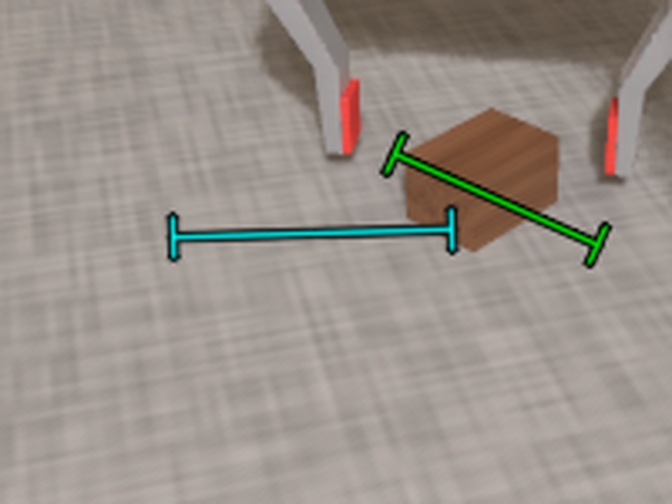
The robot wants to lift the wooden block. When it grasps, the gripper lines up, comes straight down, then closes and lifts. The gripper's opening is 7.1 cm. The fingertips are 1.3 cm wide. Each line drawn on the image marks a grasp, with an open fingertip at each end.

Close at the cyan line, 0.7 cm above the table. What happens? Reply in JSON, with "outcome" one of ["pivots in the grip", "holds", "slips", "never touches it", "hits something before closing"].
{"outcome": "hits something before closing"}
